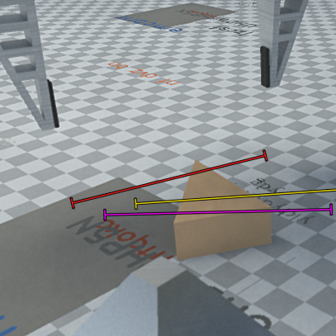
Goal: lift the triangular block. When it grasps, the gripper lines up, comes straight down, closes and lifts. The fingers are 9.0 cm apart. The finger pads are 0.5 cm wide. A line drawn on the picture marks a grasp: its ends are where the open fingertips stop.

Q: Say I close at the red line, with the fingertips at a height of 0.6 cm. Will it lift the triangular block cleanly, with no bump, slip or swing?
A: No.
